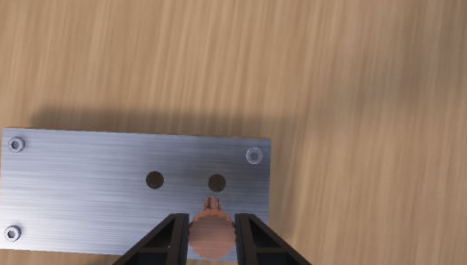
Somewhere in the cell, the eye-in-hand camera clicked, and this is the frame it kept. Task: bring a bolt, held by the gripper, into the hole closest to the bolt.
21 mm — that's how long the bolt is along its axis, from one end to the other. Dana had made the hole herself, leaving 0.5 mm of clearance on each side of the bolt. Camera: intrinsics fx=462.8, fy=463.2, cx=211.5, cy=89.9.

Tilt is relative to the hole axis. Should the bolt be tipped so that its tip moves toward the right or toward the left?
Its tip should move toward the right.
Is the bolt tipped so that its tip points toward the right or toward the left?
Its tip points toward the left.
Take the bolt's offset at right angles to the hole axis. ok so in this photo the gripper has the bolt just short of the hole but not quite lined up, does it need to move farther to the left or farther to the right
farther to the right
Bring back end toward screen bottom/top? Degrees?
Toward screen top, 9.3°
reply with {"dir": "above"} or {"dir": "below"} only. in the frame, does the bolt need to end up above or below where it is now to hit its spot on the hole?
{"dir": "above"}
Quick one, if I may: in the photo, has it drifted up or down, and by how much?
Down, 2 mm
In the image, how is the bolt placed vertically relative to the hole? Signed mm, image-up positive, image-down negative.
-2 mm
